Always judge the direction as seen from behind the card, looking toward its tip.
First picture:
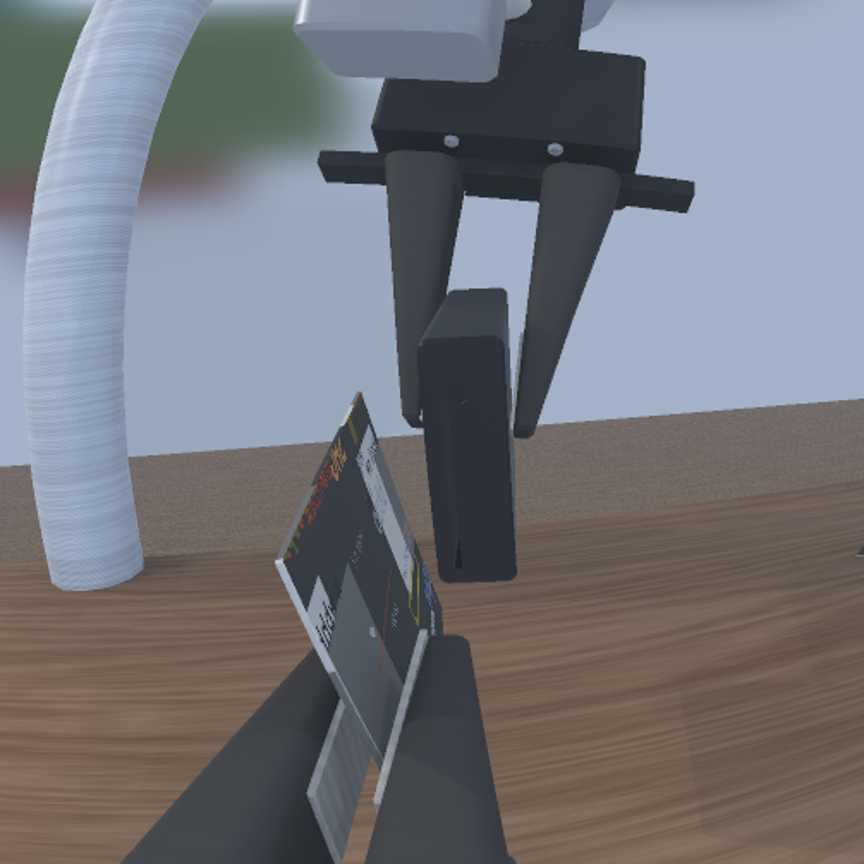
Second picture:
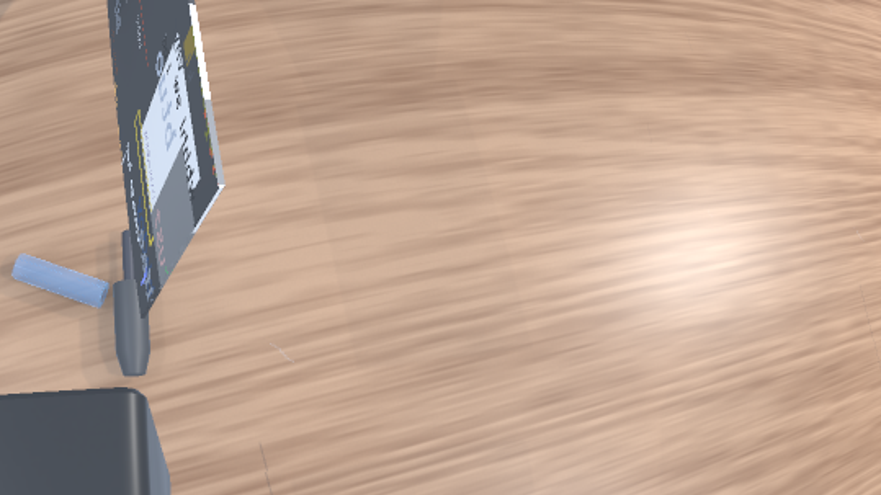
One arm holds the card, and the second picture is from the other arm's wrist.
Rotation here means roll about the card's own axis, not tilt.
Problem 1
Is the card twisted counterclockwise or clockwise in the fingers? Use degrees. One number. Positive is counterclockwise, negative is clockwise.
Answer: 16
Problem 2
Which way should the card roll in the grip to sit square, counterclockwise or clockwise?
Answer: Clockwise
